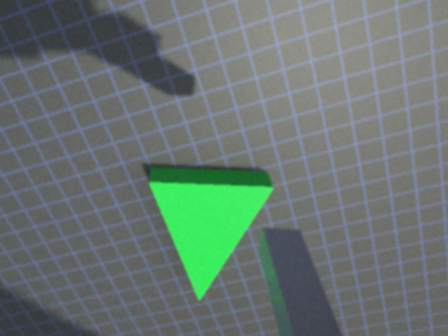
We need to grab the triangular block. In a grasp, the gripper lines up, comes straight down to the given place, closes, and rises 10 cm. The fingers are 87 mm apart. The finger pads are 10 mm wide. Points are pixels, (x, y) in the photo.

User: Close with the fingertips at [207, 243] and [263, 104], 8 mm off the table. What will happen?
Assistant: A finger hits the triangular block on the way in.
